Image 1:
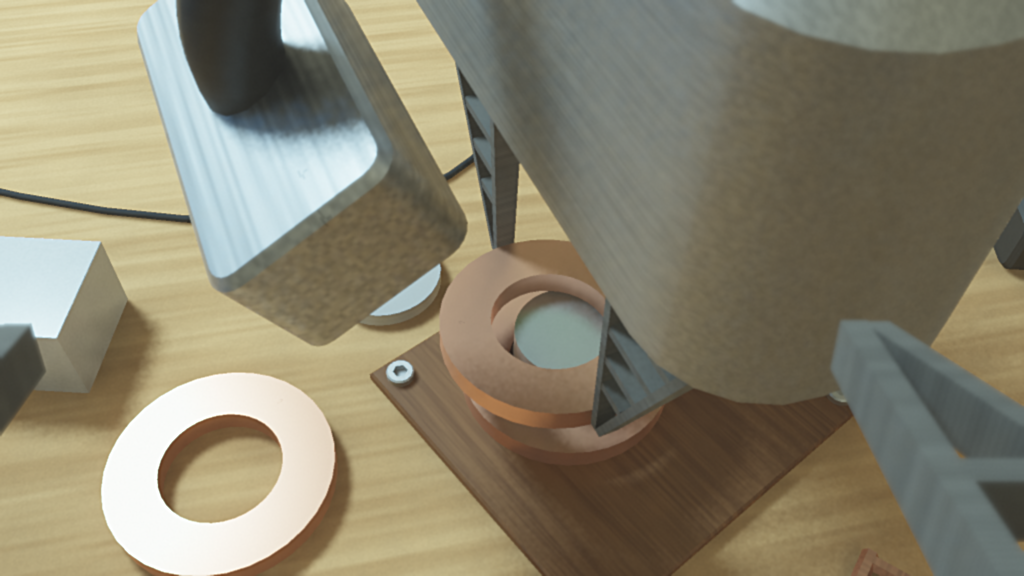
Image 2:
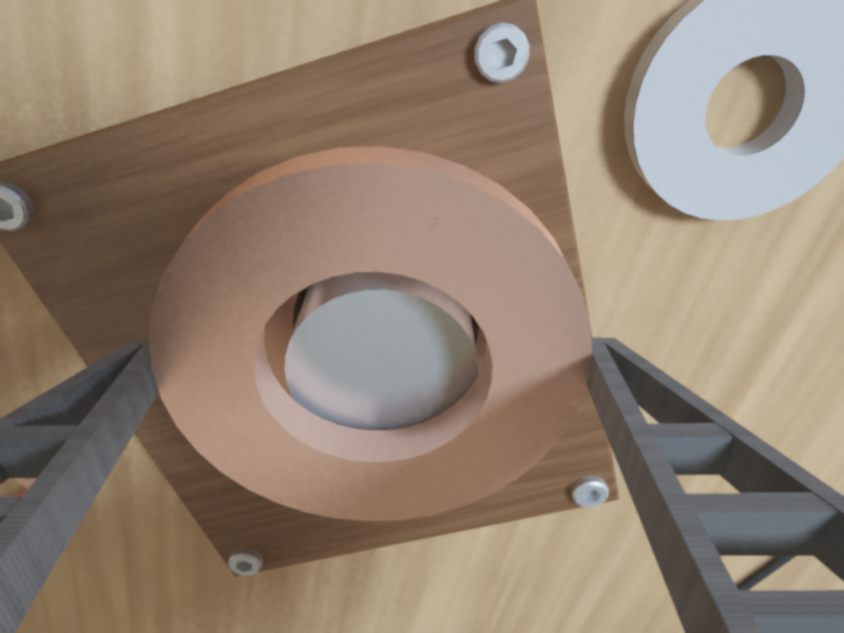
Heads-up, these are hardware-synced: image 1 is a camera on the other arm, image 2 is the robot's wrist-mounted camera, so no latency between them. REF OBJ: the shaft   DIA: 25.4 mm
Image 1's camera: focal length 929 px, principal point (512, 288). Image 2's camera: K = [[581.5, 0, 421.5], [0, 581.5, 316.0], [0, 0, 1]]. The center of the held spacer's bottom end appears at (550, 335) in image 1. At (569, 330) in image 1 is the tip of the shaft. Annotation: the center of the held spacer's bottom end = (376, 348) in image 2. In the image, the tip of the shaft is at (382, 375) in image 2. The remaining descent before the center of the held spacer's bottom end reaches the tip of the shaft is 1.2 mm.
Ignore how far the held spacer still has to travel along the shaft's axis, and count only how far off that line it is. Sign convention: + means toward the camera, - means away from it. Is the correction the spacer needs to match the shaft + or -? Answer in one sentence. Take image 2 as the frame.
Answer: The correction is -.
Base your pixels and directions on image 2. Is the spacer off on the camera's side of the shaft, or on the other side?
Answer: the camera's side
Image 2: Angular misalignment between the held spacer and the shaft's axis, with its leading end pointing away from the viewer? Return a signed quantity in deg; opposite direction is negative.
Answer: -1.6
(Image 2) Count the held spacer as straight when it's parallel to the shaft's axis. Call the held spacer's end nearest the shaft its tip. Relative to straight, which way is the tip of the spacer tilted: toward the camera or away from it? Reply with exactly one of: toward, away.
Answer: toward
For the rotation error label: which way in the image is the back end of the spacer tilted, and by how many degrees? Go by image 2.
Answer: Right, 1.6°
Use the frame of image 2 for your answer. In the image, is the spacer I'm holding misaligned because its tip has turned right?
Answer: No
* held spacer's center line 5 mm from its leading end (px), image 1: (552, 321)
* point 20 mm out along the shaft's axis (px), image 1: (575, 274)
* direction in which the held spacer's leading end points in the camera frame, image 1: [-0.04, 0.67, 0.74]
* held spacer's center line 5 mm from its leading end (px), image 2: (374, 372)
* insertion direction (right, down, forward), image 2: [-0.01, -0.50, 0.87]
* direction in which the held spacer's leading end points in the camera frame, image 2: [-0.03, -0.53, 0.85]
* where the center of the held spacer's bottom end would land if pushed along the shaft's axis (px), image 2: (376, 343)
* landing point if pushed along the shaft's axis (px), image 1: (550, 339)
